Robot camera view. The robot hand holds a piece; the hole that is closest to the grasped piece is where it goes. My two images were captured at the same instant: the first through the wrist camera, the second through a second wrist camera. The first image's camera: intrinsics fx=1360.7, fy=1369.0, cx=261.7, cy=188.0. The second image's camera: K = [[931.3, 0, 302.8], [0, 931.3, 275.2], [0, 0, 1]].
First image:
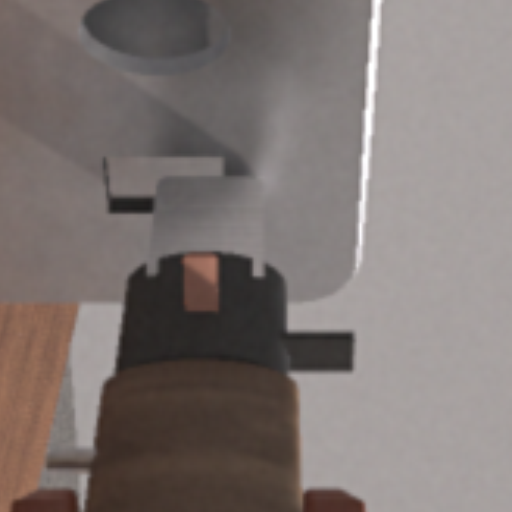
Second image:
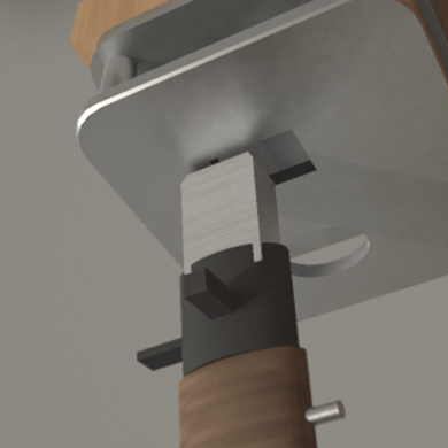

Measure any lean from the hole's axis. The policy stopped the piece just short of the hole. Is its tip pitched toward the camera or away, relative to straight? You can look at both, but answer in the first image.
Its tip is pitched away from the camera.
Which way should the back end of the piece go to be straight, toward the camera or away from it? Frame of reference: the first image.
Away from the camera, by 10.1°.
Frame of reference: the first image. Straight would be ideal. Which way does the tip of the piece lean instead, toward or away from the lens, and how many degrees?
Away from the lens, 10.1°
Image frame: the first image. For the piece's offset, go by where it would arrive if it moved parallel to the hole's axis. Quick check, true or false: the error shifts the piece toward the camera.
False
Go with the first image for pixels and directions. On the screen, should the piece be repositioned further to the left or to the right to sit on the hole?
It should be repositioned further to the left.
